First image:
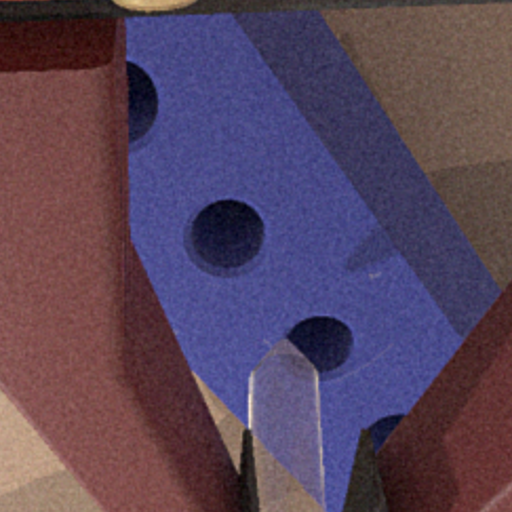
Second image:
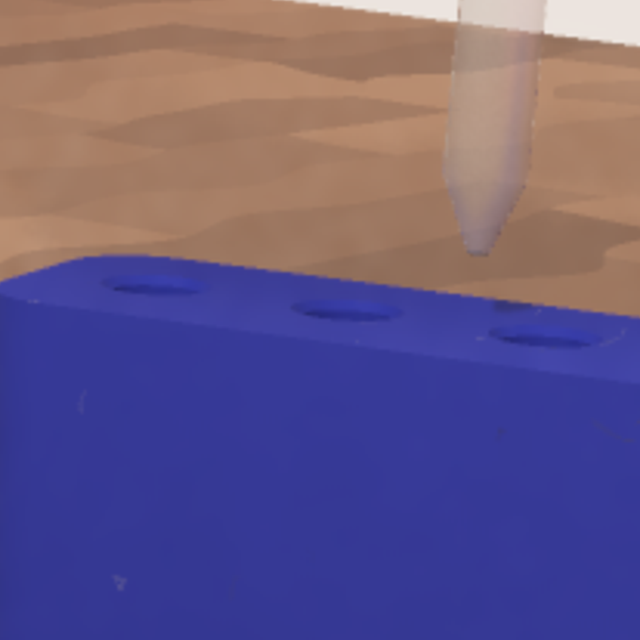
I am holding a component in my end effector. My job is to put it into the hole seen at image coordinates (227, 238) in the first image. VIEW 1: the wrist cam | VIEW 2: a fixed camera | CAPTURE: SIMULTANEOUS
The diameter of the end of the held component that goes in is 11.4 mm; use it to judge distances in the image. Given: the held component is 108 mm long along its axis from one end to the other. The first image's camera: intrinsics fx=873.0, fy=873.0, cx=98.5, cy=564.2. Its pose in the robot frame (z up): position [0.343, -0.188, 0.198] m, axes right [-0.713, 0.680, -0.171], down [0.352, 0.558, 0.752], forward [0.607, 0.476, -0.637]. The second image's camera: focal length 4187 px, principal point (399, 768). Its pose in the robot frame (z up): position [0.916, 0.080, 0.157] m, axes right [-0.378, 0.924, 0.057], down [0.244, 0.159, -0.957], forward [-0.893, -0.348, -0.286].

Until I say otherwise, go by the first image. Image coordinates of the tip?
(282, 345)
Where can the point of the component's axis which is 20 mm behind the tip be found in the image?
(283, 418)
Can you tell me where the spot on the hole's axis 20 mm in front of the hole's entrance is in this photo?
(217, 302)
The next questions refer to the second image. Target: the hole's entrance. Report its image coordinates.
(347, 310)
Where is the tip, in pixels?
(477, 253)
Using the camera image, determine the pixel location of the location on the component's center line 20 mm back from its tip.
(492, 102)
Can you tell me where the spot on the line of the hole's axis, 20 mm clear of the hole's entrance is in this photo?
(355, 162)
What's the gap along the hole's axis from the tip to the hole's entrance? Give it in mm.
10 mm
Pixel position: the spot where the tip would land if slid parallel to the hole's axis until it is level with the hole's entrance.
(472, 327)
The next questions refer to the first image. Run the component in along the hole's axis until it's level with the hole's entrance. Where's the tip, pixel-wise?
(284, 314)
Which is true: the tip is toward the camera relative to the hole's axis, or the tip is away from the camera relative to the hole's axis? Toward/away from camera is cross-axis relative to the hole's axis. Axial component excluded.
away
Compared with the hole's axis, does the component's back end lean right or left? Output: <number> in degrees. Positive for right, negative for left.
+3
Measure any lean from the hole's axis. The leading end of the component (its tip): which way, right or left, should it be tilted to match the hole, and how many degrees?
Right, 3°
